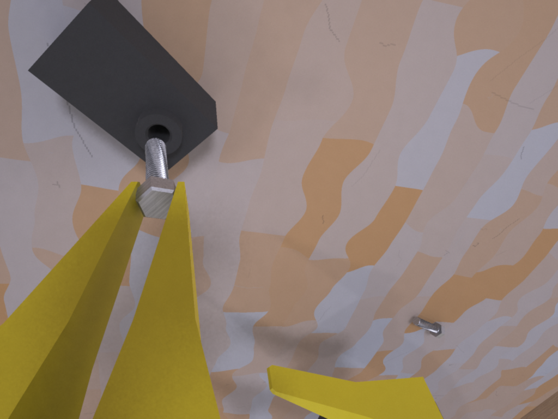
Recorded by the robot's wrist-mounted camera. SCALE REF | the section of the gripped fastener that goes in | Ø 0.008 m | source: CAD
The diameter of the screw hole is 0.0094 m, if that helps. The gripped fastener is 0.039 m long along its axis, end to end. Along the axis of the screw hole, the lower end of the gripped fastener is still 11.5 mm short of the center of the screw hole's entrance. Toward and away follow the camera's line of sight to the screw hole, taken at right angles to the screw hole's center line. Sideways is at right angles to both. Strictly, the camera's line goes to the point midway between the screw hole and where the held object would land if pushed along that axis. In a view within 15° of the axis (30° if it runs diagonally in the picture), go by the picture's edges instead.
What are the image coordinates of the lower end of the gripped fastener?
(155, 146)

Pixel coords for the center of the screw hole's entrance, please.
(158, 135)

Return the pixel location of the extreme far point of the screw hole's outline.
(156, 145)

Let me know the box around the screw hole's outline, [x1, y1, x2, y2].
[147, 125, 170, 145]

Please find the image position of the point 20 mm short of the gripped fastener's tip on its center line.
(157, 173)

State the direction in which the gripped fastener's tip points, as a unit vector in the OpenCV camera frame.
[-0.27, -0.62, 0.74]

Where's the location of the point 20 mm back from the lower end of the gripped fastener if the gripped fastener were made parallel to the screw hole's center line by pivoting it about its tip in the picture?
(150, 173)

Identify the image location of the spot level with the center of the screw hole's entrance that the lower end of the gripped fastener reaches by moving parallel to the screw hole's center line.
(158, 133)

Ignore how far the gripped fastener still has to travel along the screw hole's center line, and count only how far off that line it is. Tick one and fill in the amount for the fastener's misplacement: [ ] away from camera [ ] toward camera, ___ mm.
Toward camera, 1.1 mm

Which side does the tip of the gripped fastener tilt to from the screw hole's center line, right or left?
Left

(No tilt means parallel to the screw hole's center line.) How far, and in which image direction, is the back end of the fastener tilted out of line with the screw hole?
6° to the right
